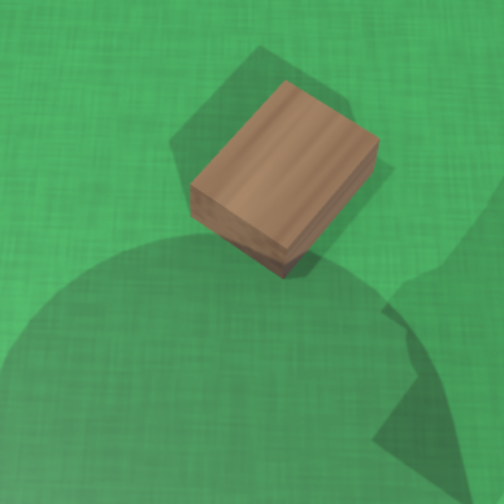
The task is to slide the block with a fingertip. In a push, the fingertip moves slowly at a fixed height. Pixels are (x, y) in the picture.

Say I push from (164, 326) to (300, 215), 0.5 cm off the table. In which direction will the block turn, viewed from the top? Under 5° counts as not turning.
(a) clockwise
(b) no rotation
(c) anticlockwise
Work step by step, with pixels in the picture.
In the picture, it goes mostly right.
The center of mass is at (284, 177). Projected to the push's height, it's at (284, 182).
The push's line passes below the center of mass.
Pushing right, below the center of mass, turns it counterclockwise.
Answer: c
